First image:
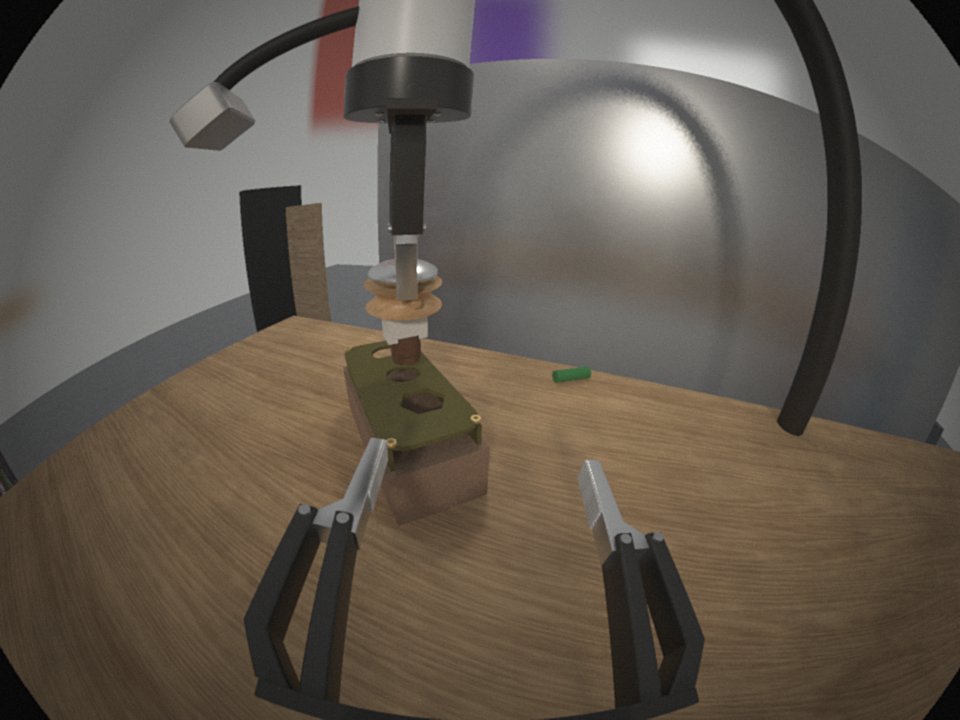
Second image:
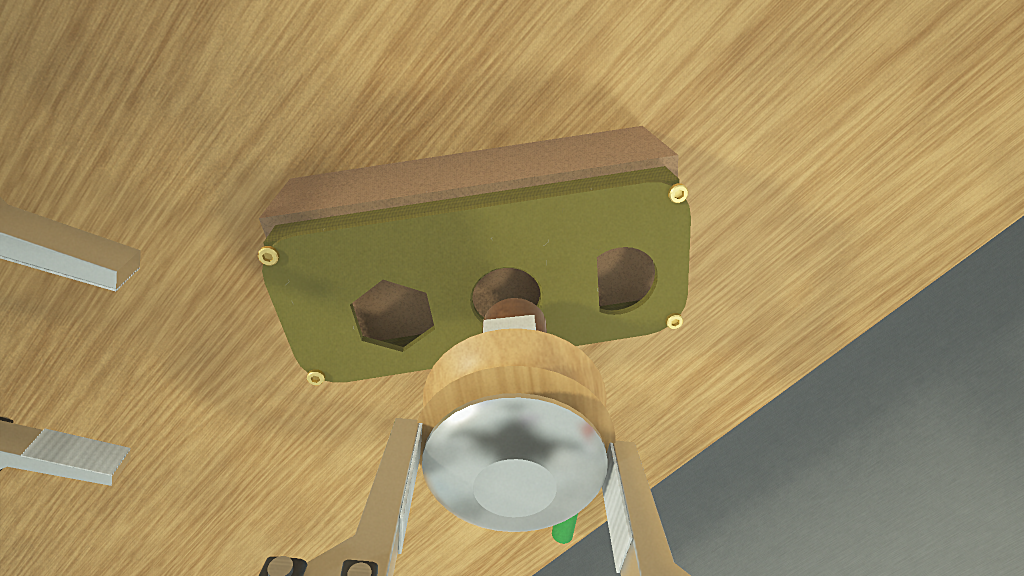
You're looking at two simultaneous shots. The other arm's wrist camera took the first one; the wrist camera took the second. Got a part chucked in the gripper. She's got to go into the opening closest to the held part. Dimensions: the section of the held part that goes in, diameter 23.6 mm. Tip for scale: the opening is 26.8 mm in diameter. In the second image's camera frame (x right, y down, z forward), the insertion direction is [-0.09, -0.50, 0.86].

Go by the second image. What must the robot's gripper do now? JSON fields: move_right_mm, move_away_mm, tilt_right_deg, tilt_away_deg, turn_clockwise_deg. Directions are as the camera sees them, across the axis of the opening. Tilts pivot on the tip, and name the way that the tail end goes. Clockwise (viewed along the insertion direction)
{"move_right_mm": -1.3, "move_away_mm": -4.0, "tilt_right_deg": 5, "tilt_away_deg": 1, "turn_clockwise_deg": 0}
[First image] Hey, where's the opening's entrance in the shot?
(403, 372)
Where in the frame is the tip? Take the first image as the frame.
(406, 358)
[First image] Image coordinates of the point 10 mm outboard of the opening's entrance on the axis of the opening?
(402, 361)
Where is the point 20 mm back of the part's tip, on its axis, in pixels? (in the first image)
(405, 335)
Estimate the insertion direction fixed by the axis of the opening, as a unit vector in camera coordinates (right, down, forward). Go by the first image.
[-0.04, 0.89, 0.46]
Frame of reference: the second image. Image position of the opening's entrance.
(507, 299)
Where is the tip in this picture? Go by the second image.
(514, 323)
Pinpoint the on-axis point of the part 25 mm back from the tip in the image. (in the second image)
(514, 364)
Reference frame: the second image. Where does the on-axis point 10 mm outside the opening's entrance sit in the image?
(509, 313)
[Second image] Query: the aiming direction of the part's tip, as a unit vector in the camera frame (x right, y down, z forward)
[0.00, -0.49, 0.87]
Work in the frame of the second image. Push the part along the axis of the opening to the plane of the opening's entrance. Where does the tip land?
(511, 307)
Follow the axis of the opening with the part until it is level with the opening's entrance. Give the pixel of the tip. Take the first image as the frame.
(407, 371)
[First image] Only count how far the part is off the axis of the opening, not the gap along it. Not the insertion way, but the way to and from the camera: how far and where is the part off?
2.4 mm too far from the camera
